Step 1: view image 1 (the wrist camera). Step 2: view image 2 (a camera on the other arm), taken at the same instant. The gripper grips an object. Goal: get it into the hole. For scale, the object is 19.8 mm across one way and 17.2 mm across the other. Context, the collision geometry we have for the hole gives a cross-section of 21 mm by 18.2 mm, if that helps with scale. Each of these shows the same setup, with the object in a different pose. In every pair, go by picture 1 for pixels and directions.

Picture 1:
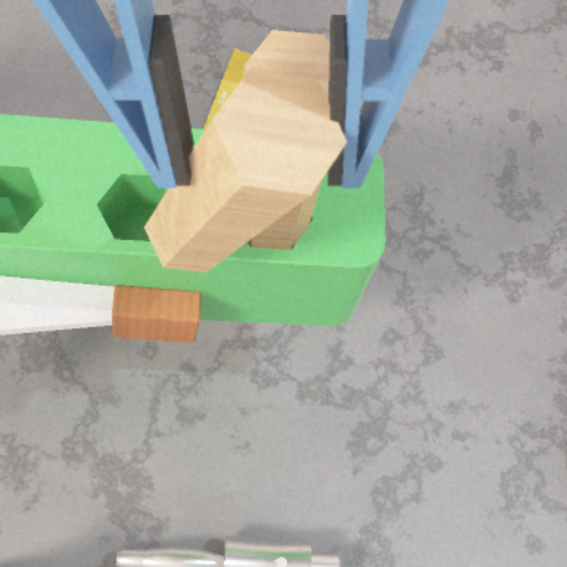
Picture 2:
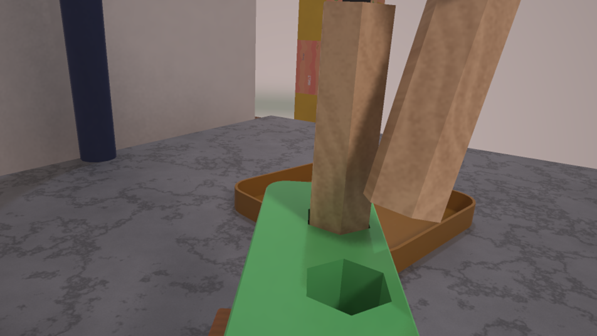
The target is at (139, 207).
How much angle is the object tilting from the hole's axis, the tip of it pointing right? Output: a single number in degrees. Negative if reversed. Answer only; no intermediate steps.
-9.2
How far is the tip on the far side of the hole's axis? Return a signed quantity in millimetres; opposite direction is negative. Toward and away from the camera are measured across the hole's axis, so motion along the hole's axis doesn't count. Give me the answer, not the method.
-15
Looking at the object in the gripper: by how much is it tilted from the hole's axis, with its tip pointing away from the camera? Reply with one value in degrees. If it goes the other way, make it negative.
15.4
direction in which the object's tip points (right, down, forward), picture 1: [-0.32, 0.10, 0.94]

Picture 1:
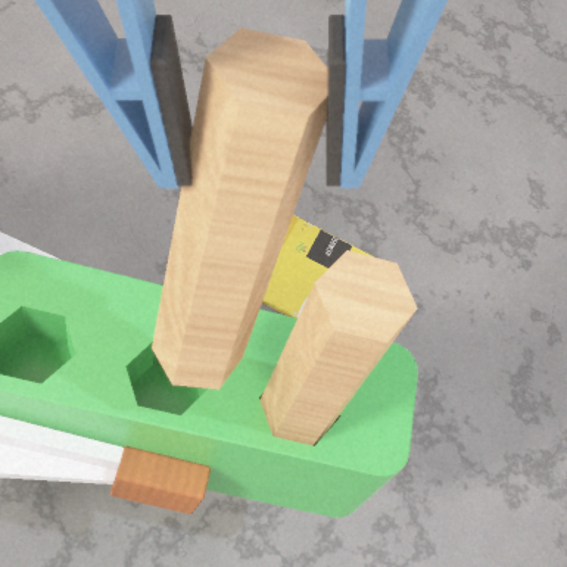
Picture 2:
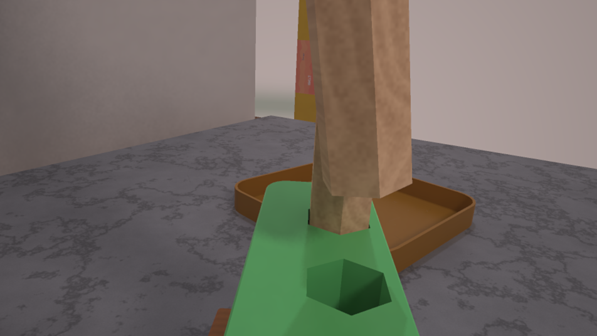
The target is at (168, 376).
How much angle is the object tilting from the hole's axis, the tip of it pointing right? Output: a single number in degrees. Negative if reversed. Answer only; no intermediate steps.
-1.1
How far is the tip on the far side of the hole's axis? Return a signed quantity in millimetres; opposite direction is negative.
-3
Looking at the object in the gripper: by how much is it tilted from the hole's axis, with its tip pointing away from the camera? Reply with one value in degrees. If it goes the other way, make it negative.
-9.1
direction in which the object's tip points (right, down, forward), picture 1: [-0.26, 0.57, 0.78]

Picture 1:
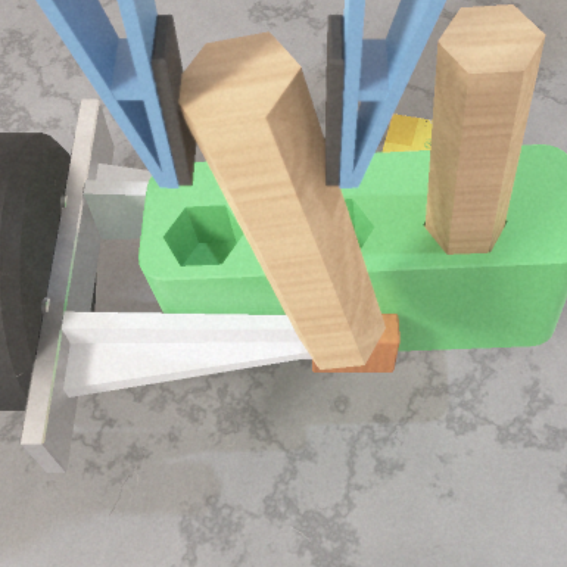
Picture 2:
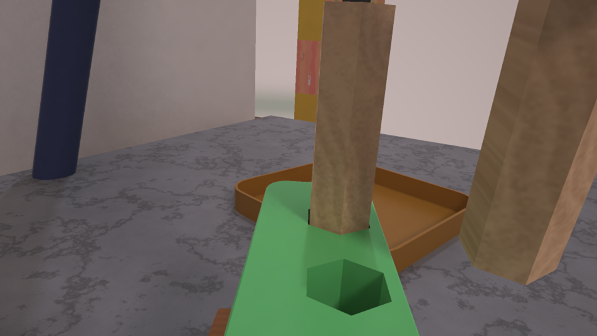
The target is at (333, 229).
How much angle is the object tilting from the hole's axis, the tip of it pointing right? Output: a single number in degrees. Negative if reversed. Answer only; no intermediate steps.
8.5
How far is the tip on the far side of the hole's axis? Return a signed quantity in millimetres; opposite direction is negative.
-34
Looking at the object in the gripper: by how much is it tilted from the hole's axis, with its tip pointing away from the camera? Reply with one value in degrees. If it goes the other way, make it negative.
-2.6
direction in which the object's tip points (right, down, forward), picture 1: [0.22, 0.50, 0.84]
